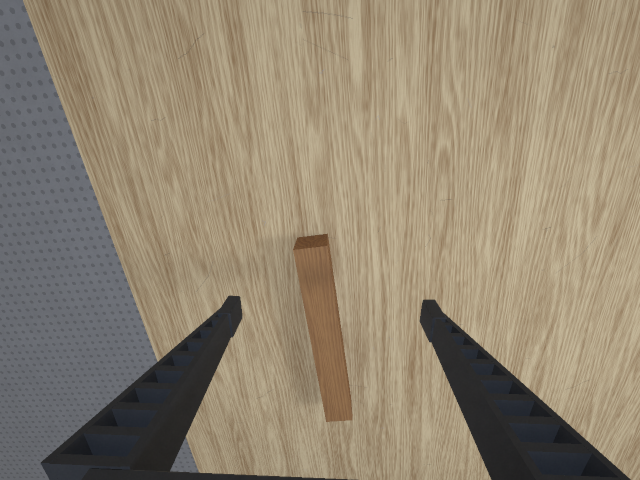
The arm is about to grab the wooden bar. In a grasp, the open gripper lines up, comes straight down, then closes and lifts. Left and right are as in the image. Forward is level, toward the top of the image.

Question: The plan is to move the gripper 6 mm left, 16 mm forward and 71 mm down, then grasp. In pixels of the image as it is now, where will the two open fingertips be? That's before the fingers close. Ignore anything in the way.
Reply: [258, 241] and [389, 243]

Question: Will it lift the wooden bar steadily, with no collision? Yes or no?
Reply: Yes
